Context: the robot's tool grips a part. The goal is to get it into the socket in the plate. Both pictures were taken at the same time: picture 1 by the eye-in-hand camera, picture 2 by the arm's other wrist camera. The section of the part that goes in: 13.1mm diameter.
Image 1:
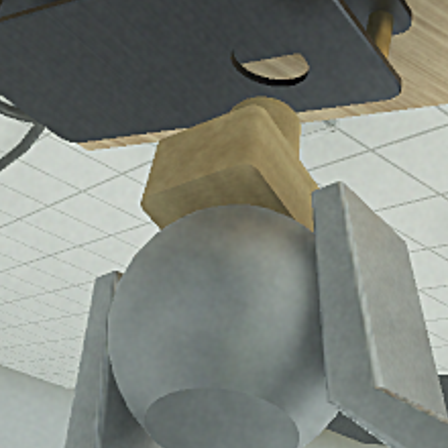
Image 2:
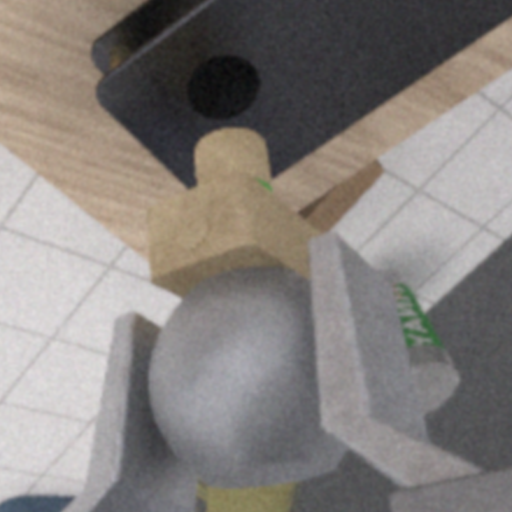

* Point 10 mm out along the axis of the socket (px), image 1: (258, 109)
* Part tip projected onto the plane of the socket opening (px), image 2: (214, 105)
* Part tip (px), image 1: (263, 124)

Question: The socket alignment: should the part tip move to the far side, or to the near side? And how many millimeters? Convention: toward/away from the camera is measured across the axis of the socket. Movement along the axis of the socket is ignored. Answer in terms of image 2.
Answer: Near side, 3 mm

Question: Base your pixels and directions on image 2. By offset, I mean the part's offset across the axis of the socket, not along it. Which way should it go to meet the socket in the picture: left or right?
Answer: Right

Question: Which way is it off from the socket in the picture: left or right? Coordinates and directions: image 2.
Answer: Left
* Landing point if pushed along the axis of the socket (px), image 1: (280, 55)
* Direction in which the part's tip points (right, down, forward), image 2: [-0.12, -0.85, 0.52]
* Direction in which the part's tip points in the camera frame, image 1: [0.11, -0.64, 0.76]
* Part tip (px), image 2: (230, 148)
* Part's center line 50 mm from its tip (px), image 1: (228, 382)
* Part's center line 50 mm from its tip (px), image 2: (265, 428)
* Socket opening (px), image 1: (269, 64)
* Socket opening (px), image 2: (223, 88)

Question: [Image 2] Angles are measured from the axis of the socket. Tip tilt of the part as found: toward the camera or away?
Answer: As found, the tip is tilted 18° toward the camera.

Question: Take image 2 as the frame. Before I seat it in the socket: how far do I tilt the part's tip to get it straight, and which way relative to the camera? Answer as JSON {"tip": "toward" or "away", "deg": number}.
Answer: {"tip": "away", "deg": 18}
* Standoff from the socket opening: 15 mm

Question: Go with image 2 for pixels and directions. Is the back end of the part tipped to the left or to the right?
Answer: left

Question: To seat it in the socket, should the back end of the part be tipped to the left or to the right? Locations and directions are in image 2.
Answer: right
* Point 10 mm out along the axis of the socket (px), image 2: (234, 115)

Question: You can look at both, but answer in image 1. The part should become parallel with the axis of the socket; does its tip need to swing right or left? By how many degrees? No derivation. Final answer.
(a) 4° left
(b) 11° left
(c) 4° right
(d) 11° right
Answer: c

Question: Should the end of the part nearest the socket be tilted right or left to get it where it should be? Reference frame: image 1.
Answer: right
